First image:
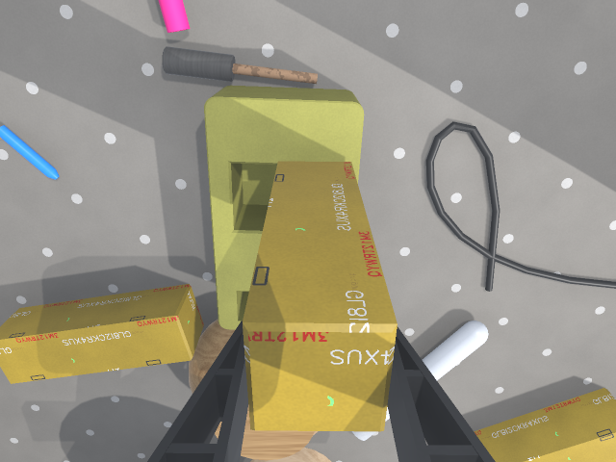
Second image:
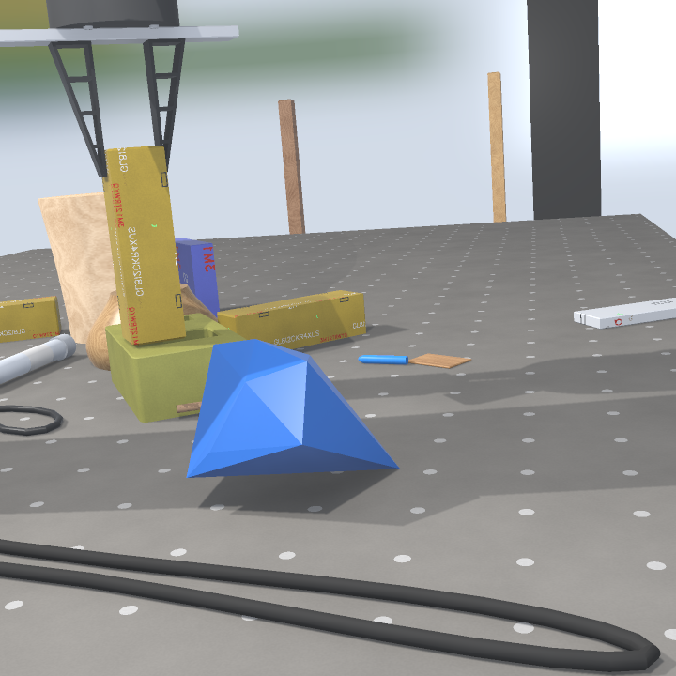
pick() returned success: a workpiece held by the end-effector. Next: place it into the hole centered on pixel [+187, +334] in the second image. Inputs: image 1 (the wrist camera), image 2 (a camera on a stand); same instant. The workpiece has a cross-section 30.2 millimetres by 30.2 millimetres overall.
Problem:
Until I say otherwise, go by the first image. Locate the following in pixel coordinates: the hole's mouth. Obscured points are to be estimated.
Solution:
(267, 199)

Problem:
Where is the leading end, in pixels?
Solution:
(314, 194)

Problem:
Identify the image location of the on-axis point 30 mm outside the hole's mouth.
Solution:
(260, 229)

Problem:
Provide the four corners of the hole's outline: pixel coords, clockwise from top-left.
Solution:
(230, 163), (304, 166), (302, 233), (233, 230)

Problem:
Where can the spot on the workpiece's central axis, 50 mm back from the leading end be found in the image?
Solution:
(315, 251)

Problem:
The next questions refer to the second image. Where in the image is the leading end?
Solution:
(154, 338)

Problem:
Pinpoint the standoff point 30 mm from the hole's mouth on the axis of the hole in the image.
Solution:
(181, 284)

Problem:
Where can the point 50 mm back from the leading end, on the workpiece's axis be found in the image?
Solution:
(143, 251)

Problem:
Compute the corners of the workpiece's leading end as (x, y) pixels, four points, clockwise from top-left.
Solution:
(125, 338), (172, 331), (183, 338), (134, 345)

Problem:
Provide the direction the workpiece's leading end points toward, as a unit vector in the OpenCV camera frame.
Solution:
[0.08, 0.98, 0.19]

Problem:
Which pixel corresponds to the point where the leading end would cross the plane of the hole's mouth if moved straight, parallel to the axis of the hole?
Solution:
(154, 340)

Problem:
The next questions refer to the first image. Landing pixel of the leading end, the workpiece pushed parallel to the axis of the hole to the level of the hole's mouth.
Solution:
(314, 193)

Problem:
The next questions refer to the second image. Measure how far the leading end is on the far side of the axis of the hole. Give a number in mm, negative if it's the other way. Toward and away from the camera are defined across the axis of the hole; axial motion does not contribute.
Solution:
-7.1

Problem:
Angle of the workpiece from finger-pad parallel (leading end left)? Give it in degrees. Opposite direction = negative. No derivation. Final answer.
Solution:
0

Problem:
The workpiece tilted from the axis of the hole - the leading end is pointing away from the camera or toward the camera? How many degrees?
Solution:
Toward, 1°

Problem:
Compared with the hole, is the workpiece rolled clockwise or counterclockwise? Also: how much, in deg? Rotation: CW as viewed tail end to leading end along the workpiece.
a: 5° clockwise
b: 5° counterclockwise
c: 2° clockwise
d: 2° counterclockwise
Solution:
d

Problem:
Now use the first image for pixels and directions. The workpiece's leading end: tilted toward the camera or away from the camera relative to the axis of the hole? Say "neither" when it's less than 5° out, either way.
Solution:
neither

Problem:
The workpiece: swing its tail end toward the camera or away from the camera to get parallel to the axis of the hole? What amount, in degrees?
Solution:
Toward, 1°
